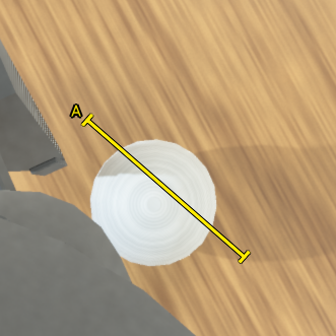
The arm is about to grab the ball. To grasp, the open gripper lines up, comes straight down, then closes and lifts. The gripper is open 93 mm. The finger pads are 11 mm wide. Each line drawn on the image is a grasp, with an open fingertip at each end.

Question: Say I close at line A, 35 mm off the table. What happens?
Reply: It's held firmly, and lifts cleanly.
